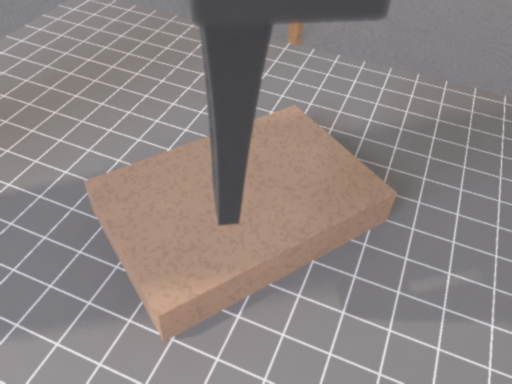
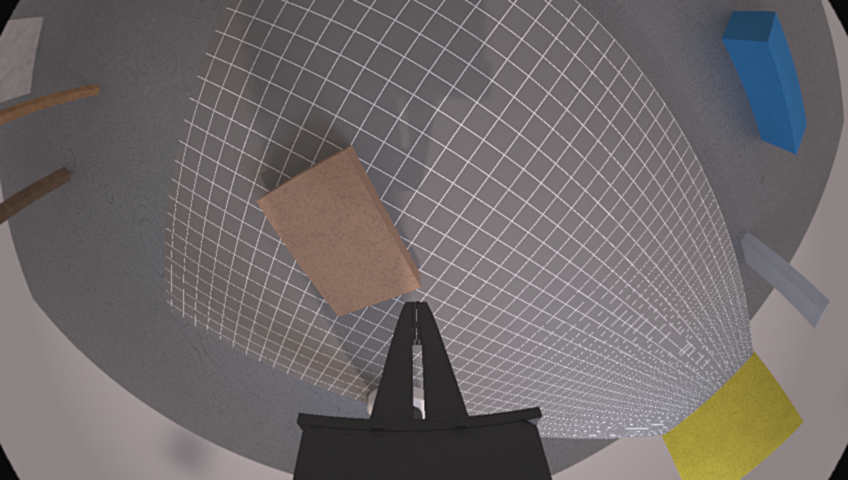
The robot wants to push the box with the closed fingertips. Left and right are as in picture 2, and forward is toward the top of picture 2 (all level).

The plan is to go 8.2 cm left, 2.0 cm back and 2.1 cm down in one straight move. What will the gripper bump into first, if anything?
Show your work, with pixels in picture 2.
Path of the gripper's tip: (415, 304) to (309, 306)
Height above the table: 7.2 cm to 5.1 cm
Nothing is in the way.
Answer: Nothing
